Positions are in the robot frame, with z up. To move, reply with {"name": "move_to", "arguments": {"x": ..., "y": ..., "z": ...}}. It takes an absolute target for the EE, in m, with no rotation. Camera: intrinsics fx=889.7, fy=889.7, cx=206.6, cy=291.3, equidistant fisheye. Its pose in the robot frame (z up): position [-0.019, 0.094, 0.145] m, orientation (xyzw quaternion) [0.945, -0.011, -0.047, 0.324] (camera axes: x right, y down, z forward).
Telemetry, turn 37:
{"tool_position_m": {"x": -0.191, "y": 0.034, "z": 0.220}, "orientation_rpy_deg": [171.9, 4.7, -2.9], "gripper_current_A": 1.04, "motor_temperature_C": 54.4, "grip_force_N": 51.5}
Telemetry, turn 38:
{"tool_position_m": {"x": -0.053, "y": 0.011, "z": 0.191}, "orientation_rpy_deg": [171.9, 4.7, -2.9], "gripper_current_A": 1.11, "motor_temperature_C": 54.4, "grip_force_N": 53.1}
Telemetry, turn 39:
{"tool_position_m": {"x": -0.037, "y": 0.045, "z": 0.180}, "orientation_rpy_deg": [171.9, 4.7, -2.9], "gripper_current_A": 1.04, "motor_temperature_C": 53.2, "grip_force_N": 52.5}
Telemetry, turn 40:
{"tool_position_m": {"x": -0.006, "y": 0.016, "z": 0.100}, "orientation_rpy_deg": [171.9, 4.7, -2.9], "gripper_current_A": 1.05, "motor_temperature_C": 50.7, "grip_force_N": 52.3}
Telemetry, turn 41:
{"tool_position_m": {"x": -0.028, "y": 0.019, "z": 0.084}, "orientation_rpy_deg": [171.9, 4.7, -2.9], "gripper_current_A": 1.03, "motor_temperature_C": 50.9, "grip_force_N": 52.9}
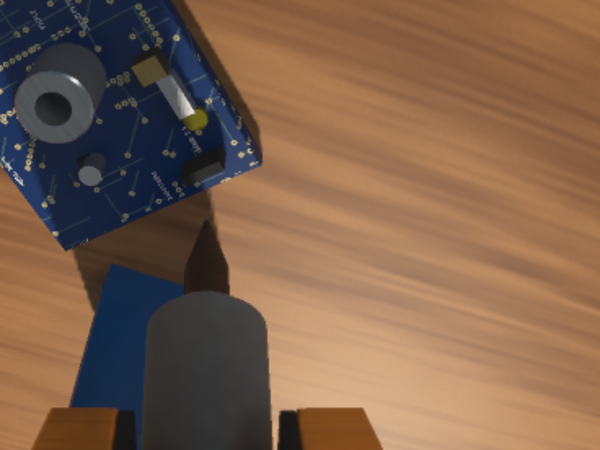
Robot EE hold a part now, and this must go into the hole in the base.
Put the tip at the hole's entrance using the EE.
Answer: {"name": "move_to", "arguments": {"x": -0.056, "y": 0.021, "z": 0.053}}
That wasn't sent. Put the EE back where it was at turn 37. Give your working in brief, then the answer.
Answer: Now at {"x": -0.028, "y": 0.019, "z": 0.084}
Move by {"x": -0.163, "y": 0.015, "z": 0.136}
x: -0.028 - 0.163 = -0.191
y: 0.019 + 0.015 = 0.034
z: 0.084 + 0.136 = 0.220
So: {"name": "move_to", "arguments": {"x": -0.191, "y": 0.034, "z": 0.220}}
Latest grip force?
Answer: 52.9 N
